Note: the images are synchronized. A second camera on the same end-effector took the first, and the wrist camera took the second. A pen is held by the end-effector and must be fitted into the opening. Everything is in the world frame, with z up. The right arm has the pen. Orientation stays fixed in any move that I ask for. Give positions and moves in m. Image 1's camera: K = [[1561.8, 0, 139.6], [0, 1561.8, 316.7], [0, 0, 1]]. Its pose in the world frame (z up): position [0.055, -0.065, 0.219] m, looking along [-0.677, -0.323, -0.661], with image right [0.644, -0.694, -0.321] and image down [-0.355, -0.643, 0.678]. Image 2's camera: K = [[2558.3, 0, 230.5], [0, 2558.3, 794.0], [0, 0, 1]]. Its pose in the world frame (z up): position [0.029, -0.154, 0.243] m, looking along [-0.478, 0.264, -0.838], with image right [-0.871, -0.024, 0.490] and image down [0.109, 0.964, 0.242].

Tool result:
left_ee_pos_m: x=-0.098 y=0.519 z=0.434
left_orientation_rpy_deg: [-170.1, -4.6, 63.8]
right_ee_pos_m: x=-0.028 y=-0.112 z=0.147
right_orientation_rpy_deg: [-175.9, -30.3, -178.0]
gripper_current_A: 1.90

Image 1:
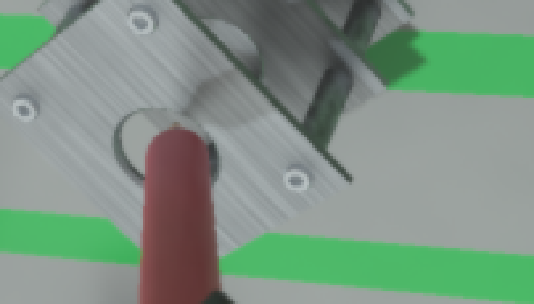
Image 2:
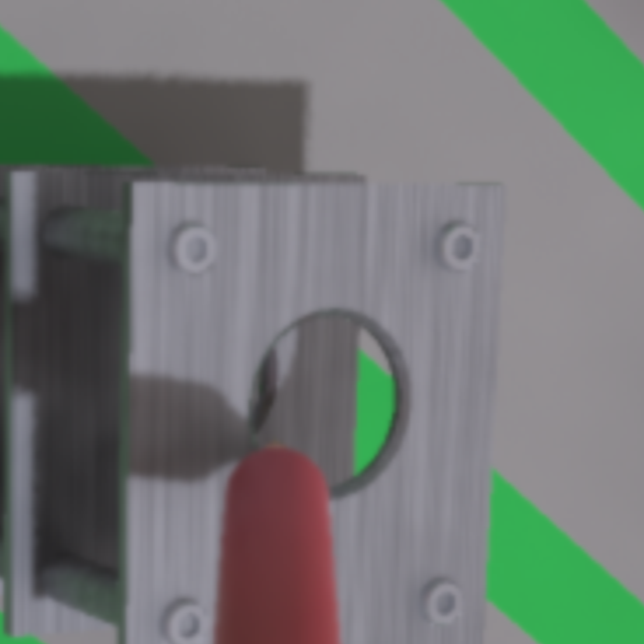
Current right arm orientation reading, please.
[-175.9, -30.3, -178.0]
